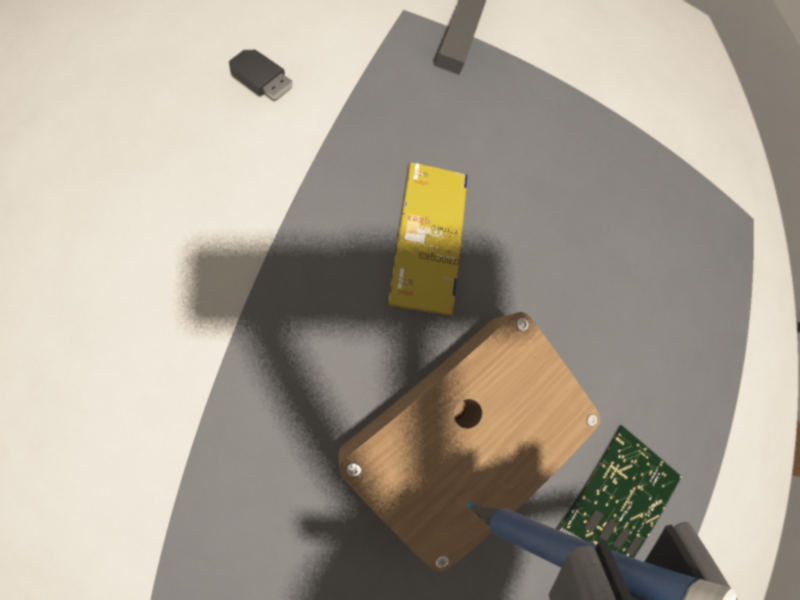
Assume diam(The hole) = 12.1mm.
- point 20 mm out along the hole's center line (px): (486, 420)
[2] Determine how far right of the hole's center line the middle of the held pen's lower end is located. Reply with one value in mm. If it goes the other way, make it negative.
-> -4.5
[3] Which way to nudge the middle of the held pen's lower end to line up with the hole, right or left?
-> right
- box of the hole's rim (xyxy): [453, 399, 482, 428]
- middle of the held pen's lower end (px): (466, 503)
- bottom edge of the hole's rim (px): (468, 428)
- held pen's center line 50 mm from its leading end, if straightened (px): (525, 560)
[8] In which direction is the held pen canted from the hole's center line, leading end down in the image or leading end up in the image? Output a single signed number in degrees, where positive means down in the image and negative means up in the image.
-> 0
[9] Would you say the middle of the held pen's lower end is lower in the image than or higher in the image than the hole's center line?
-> lower
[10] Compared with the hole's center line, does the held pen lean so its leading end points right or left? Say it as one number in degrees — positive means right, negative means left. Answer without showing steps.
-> -14
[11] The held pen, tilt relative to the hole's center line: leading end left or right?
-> left
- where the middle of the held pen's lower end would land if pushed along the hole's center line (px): (456, 493)
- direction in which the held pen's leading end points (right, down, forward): [-0.39, 0.14, 0.91]
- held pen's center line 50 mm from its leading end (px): (560, 549)
